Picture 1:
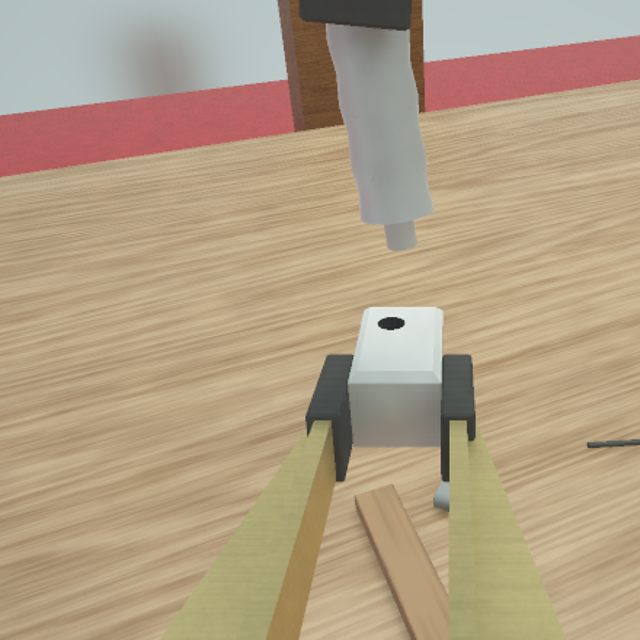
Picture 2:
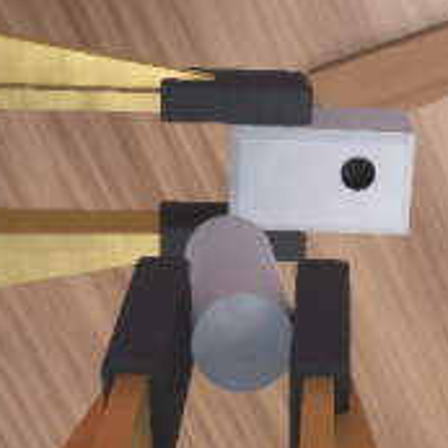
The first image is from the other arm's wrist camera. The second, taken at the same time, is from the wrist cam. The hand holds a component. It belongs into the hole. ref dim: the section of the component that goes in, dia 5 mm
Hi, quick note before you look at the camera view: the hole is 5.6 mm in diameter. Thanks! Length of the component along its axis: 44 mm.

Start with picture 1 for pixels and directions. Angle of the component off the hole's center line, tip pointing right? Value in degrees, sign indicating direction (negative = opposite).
7

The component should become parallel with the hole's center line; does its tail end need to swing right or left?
right

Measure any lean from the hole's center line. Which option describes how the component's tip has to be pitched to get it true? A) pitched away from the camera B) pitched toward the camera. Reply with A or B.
A

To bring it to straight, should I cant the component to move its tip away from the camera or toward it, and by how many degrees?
Tip away from the camera, 4°

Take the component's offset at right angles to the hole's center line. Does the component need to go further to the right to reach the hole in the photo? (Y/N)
N

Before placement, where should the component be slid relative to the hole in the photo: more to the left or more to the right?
It should be slid more to the left.

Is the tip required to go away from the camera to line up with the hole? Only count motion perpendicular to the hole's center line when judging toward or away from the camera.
yes
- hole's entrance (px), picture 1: (391, 323)
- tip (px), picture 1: (402, 245)
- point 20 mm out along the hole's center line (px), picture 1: (386, 229)
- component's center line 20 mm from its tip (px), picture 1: (381, 117)
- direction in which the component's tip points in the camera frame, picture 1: [0.12, 0.88, 0.46]
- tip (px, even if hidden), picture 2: (227, 249)
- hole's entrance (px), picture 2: (357, 173)
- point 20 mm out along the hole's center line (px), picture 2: (367, 214)
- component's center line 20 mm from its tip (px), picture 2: (233, 286)
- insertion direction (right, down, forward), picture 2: [-0.08, -0.35, 0.93]
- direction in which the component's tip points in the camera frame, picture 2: [-0.15, -0.23, 0.96]
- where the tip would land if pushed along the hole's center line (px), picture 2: (232, 194)
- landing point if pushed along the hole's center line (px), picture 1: (407, 374)
